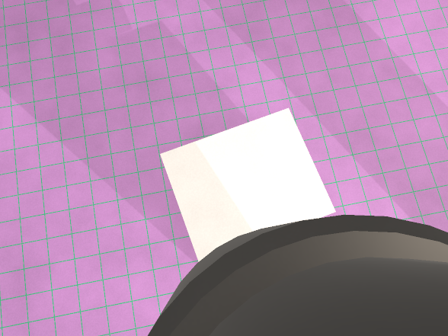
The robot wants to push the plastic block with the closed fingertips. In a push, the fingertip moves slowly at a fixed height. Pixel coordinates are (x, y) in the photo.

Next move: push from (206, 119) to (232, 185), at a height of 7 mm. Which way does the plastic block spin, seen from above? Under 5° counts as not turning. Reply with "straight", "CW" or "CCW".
straight
